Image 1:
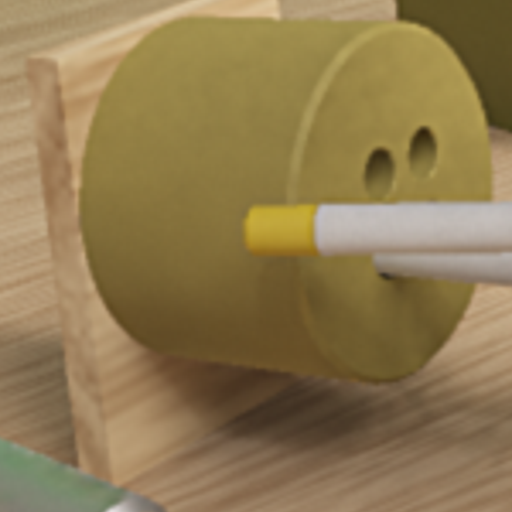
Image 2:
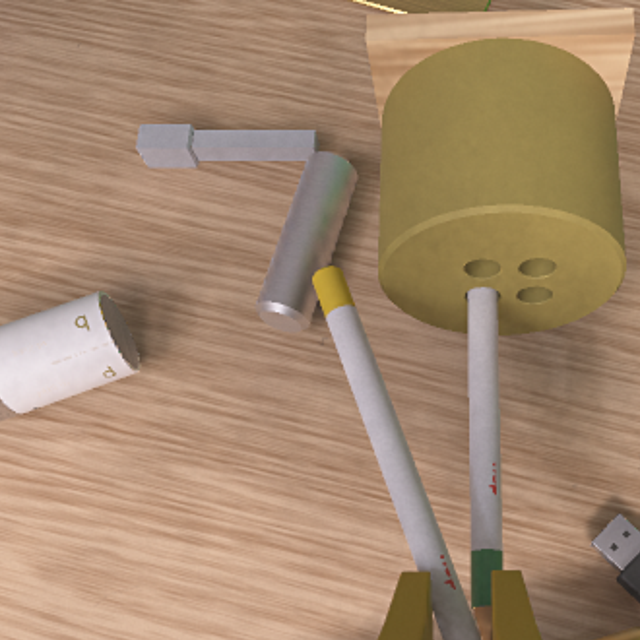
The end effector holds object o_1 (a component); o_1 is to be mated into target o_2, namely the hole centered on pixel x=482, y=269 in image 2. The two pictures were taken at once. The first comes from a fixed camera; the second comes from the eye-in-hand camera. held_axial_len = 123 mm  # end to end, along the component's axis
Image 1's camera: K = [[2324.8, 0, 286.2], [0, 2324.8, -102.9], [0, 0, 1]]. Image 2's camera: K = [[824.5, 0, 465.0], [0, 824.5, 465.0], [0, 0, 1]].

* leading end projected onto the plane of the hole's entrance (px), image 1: (243, 230)
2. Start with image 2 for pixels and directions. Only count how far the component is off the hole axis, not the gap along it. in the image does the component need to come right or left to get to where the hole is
right
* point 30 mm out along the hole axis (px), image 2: (484, 380)
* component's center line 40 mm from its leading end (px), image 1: (492, 227)
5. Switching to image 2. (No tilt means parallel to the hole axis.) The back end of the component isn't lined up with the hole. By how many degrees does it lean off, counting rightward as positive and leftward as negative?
+20°
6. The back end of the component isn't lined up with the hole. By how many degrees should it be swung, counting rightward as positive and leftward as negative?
-20°
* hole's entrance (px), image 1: (380, 175)
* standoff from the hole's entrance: 1.2 mm
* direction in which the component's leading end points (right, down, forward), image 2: [-0.35, -0.90, 0.27]
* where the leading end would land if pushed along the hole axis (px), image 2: (326, 268)
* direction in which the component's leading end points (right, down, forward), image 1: [-0.95, 0.05, 0.29]
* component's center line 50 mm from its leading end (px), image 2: (392, 451)
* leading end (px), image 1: (249, 231)
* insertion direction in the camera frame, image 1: [-0.80, 0.01, 0.61]
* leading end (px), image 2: (326, 273)
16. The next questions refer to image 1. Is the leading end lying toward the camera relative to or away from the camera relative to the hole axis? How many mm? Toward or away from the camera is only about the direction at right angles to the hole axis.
toward, 37.4 mm
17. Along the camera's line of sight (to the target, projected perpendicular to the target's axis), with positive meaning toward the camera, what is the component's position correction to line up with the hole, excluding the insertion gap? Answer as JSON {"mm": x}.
{"mm": -37.4}
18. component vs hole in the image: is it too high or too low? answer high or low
low
